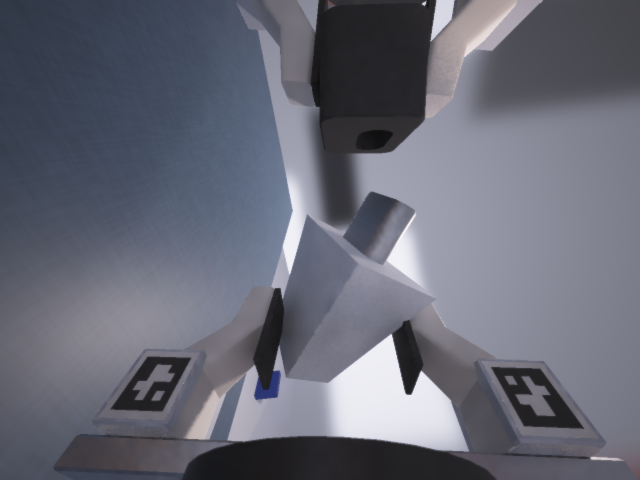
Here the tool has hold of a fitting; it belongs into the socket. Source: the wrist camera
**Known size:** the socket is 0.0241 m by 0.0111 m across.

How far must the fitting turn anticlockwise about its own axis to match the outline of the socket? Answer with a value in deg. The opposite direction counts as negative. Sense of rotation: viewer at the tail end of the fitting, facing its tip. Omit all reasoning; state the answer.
26

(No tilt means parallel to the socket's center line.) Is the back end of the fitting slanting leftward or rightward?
It slants leftward.

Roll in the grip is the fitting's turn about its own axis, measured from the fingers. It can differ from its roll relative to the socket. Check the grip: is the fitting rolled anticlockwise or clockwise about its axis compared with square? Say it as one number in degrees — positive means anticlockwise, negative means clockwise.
-26
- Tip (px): [391, 200]
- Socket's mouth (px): [372, 141]
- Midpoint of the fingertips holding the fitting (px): [336, 303]
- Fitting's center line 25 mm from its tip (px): [356, 259]
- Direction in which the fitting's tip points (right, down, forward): [0.50, -0.86, -0.13]
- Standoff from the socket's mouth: 20.8 mm
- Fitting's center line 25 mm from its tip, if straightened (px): [389, 268]
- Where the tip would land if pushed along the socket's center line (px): [393, 141]
